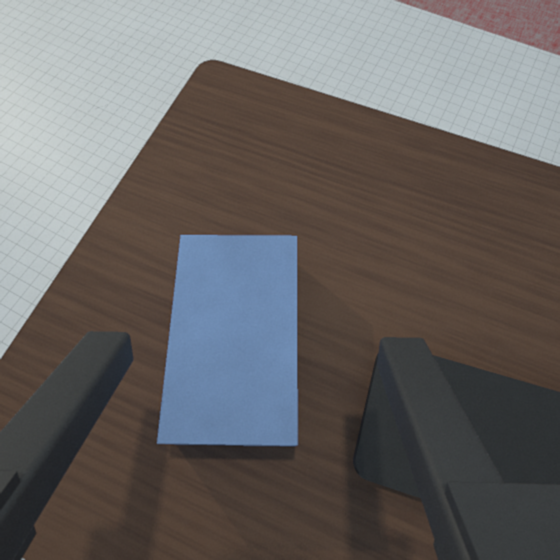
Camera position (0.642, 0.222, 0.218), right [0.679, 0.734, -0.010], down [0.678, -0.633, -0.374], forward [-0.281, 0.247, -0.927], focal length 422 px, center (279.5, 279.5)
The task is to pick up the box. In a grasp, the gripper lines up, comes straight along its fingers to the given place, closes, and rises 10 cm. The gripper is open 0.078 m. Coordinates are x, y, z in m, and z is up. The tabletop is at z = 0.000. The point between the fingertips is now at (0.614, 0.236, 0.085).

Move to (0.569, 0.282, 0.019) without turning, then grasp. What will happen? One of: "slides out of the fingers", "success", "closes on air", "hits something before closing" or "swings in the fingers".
hits something before closing

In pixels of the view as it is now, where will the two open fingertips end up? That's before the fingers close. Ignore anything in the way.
(197, 252) and (347, 255)

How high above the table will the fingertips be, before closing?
0.019 m
